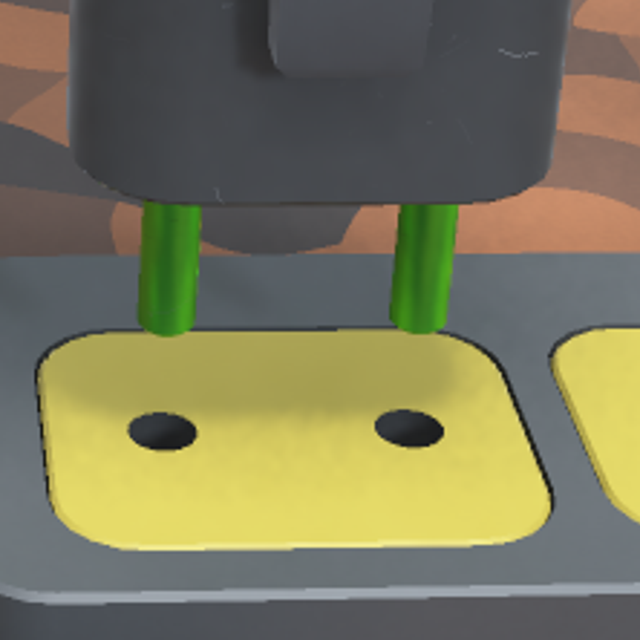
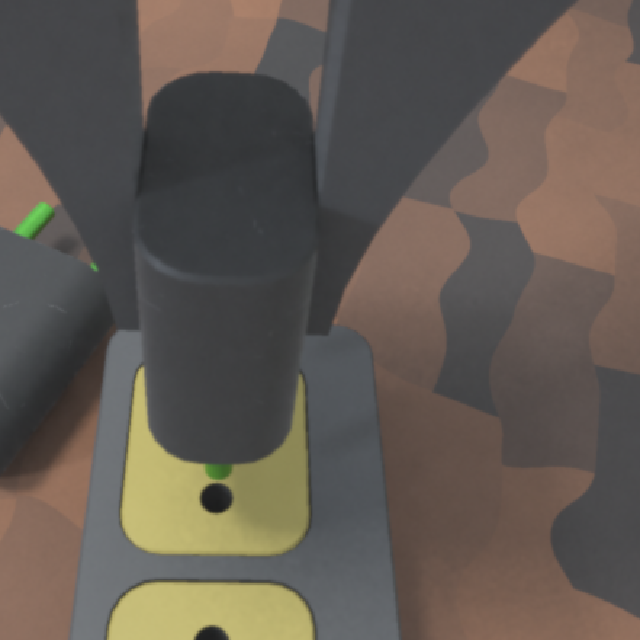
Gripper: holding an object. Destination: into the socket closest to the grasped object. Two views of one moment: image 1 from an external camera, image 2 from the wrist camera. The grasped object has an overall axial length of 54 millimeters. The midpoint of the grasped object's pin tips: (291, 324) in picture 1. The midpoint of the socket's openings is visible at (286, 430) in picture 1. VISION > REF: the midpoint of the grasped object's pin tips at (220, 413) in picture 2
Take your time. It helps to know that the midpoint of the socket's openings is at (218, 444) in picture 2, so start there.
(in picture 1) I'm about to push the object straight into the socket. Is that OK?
Yes. It's lined up and straight, so slide it straight in.
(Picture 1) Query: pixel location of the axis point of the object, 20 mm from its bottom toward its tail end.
(311, 84)
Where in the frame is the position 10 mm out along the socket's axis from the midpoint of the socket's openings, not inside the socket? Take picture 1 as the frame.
(295, 317)
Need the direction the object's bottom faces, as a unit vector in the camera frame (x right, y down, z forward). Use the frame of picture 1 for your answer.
[-0.04, 0.90, 0.42]
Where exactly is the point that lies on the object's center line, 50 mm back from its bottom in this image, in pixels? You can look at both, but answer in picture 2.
(228, 190)
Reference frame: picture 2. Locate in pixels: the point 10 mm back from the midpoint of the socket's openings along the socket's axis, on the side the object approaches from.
(219, 412)
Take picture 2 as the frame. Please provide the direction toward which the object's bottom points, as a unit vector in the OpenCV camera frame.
[-0.06, 0.67, 0.74]
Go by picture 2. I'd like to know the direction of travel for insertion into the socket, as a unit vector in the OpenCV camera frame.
[-0.06, 0.67, 0.74]
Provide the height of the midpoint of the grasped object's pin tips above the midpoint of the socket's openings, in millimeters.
9.3 mm
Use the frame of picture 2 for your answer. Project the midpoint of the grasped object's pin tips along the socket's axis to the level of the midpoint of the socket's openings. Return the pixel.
(219, 443)
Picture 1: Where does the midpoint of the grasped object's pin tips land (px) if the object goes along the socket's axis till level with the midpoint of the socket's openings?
(283, 429)
